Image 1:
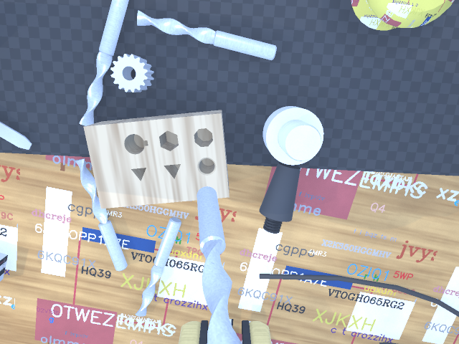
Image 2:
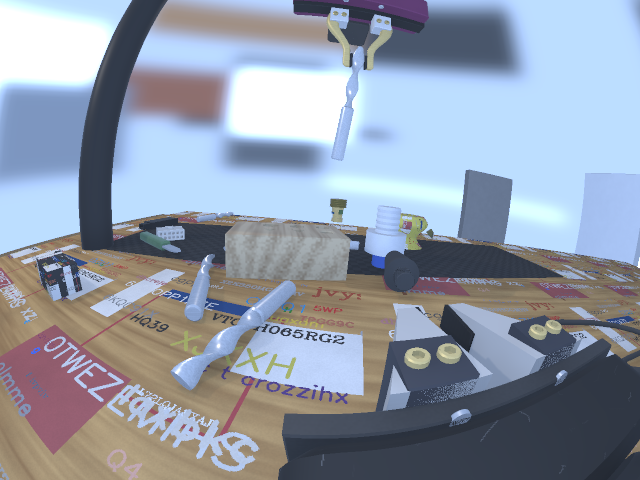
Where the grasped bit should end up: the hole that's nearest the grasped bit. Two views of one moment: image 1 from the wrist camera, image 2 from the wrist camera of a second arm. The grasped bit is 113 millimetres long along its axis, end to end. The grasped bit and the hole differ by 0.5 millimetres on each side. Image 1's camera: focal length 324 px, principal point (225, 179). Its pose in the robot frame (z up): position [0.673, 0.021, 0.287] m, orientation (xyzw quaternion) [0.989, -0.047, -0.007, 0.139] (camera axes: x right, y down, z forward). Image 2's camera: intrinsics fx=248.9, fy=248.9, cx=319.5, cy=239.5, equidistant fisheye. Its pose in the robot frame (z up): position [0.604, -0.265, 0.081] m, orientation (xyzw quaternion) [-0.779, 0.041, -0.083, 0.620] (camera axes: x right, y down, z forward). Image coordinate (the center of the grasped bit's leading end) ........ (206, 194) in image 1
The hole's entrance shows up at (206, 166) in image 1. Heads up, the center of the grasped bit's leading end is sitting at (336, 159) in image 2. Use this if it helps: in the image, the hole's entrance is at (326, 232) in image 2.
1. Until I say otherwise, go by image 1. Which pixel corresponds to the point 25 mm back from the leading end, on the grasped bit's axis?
(209, 217)

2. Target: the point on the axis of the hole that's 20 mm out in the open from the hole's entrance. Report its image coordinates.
(205, 173)

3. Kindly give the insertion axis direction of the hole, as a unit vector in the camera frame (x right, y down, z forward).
[0.00, -0.28, 0.96]

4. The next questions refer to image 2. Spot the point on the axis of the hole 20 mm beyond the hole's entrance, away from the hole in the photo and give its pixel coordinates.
(328, 211)

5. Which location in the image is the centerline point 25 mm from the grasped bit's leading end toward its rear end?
(342, 133)

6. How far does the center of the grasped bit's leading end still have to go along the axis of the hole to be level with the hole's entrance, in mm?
68.7 mm

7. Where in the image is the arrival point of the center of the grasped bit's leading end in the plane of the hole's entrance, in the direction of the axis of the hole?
(330, 232)

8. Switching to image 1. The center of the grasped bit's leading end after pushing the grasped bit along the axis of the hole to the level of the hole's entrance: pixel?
(211, 166)

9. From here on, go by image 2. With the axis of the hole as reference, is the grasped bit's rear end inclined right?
Yes

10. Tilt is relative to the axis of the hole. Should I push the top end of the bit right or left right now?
Left

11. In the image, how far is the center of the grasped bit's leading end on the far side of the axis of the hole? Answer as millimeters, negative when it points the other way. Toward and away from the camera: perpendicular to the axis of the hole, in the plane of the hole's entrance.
0.4

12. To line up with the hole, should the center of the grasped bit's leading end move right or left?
Left

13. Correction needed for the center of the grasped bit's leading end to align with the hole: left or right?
Left

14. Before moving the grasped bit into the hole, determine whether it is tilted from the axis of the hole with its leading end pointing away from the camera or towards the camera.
Away

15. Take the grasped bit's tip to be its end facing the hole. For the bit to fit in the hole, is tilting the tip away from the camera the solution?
No
